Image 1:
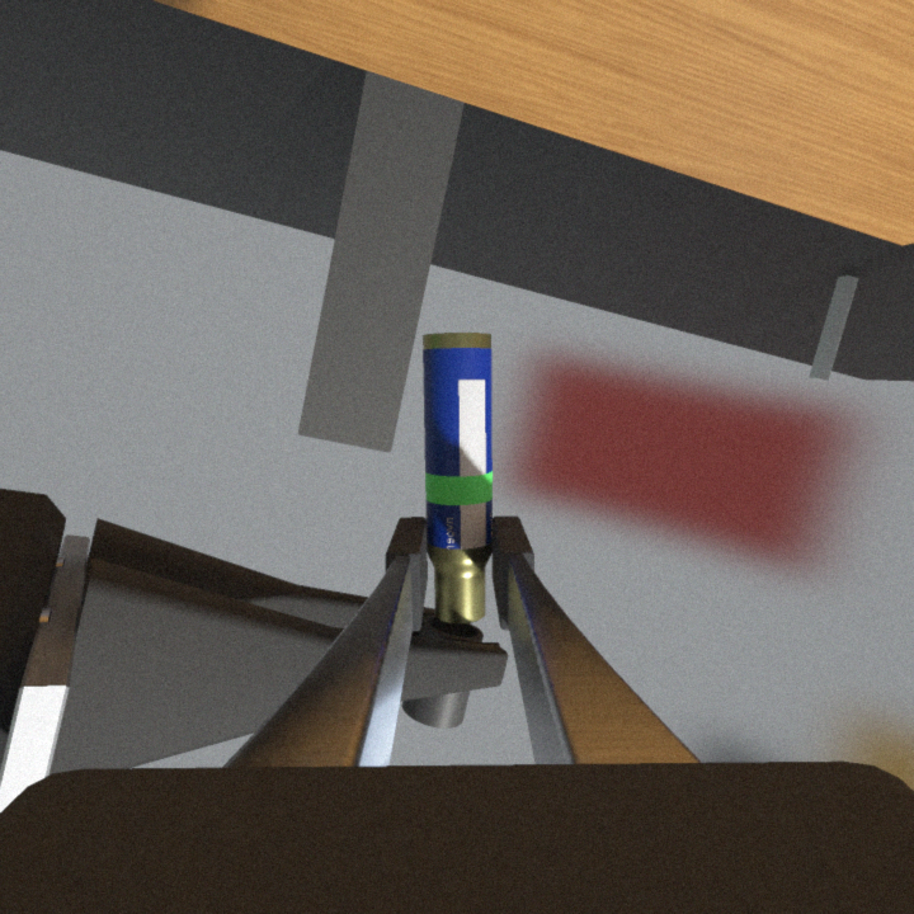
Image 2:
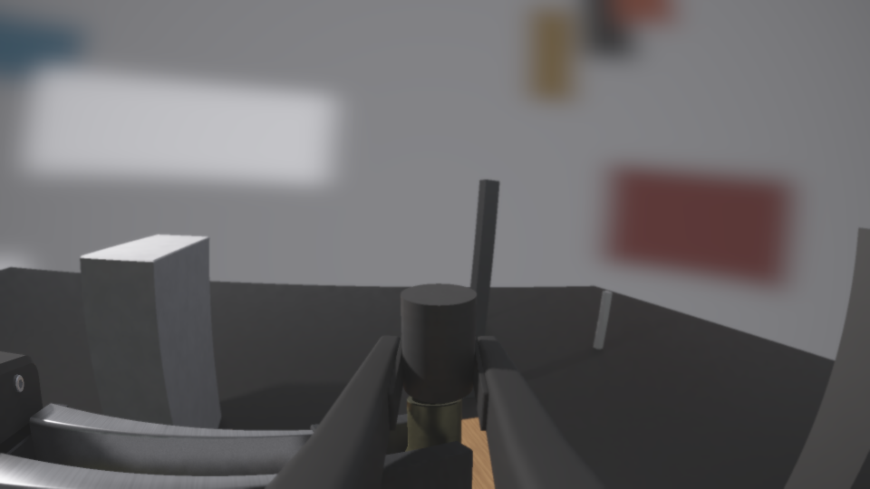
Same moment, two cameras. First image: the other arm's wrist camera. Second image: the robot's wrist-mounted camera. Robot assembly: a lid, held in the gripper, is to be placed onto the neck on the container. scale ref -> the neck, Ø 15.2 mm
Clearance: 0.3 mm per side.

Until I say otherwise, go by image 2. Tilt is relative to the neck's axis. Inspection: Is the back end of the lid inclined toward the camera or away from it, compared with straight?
The back end is inclined 16° toward the camera.
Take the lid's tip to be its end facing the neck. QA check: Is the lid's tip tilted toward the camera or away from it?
The tip is tilted 16° away from the camera.
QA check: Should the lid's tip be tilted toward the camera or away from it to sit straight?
The tip should be tilted 16° toward the camera.
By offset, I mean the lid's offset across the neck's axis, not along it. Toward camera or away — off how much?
1.8 mm toward the camera.
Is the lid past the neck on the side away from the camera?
No
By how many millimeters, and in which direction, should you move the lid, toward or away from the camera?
1.8 mm away from the camera
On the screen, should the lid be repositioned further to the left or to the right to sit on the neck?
It should be repositioned further to the left.
